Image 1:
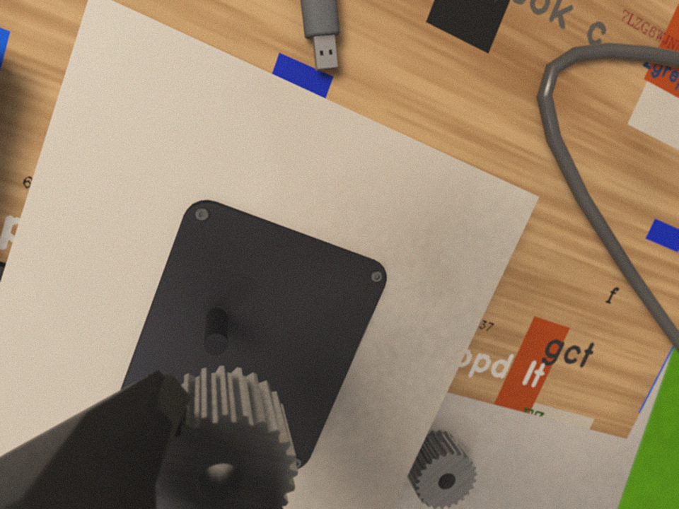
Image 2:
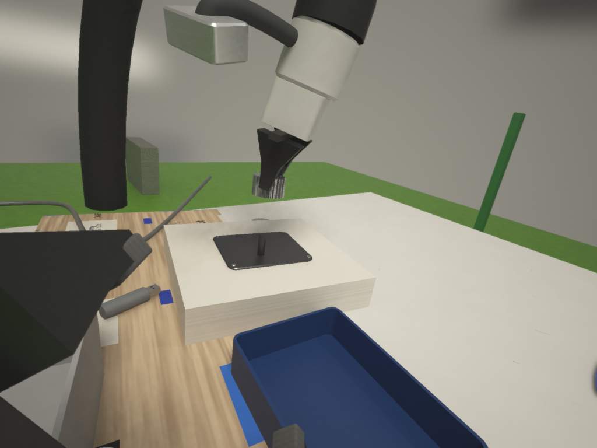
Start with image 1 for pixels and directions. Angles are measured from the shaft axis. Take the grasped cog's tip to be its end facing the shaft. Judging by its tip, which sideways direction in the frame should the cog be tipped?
Right

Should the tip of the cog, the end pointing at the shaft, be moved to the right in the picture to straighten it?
Yes

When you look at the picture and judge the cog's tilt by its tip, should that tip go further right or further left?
The tip should go further right.

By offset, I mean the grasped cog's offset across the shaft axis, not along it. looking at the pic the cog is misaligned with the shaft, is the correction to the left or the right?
to the left

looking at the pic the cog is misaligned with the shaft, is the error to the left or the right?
to the right

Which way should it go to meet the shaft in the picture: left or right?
Left

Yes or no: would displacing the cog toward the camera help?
Yes

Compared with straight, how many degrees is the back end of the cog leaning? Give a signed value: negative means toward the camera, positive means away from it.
+3°
